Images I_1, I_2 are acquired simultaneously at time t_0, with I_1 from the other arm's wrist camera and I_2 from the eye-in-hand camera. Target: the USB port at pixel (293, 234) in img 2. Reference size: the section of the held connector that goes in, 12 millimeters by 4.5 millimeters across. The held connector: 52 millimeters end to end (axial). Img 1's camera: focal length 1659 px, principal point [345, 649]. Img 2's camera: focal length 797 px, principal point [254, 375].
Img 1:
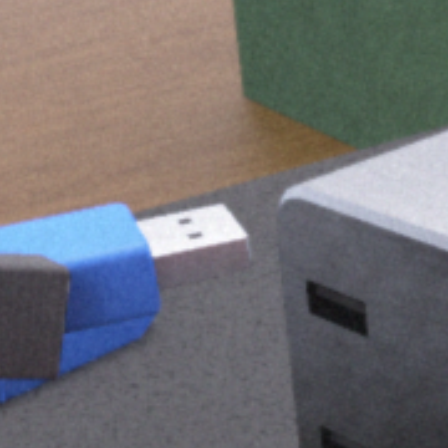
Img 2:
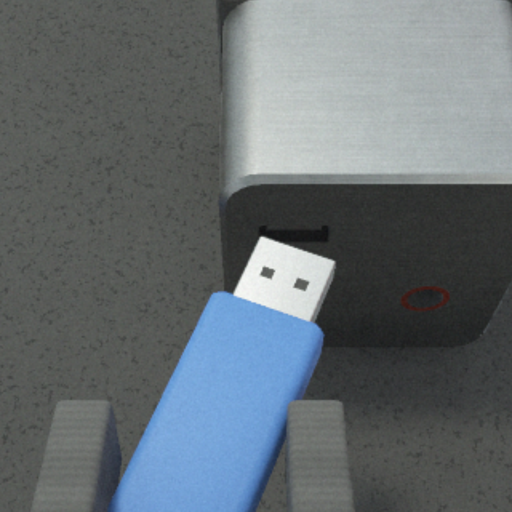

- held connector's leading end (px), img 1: [237, 236]
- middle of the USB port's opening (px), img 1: [336, 308]
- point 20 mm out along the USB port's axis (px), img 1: [213, 358]
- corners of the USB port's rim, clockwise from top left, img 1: [305, 278], [365, 302], [368, 338], [308, 312]
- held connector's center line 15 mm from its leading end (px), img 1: [118, 261]
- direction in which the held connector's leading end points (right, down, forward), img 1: [0.95, -0.25, 0.20]
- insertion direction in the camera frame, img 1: [0.77, -0.42, 0.49]
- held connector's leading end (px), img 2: [297, 256]
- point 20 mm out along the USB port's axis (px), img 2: [296, 335]
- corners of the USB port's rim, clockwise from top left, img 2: [258, 225], [330, 225], [328, 242], [258, 242]
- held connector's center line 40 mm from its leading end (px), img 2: [190, 495]
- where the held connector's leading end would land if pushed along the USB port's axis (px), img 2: [295, 182]
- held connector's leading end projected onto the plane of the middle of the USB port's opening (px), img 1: [325, 204]

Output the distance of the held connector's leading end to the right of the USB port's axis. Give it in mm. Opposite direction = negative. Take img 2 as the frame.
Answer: 0.5

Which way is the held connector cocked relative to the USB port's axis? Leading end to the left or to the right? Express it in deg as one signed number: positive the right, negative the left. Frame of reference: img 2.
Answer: 22

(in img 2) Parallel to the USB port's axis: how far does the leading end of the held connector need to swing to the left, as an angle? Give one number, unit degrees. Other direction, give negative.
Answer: 22

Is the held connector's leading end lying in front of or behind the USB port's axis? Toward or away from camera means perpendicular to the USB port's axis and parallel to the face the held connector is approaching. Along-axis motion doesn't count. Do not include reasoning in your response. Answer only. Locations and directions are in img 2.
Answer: in front

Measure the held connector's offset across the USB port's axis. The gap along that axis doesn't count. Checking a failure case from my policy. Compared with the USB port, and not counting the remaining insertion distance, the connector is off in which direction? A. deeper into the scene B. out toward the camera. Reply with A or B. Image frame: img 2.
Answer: B
